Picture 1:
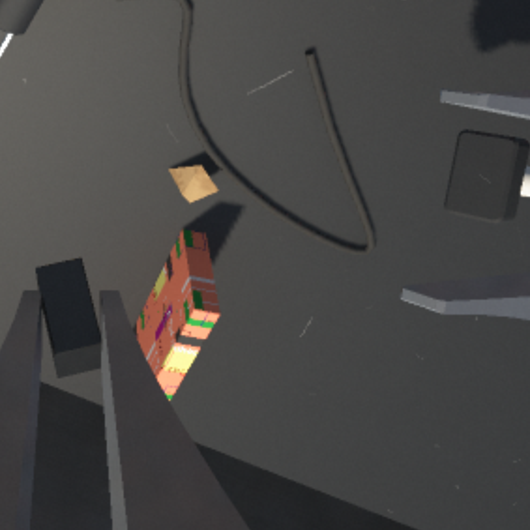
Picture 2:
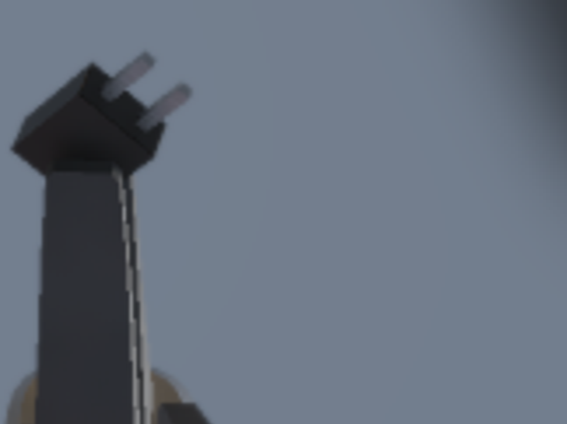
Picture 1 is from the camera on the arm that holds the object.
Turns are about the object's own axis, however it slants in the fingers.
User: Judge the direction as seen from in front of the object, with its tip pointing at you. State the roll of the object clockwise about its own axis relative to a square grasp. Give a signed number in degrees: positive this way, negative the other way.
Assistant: 13
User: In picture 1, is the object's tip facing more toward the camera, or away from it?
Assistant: Away
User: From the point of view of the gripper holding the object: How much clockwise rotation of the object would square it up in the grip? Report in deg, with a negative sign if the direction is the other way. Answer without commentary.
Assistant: 13
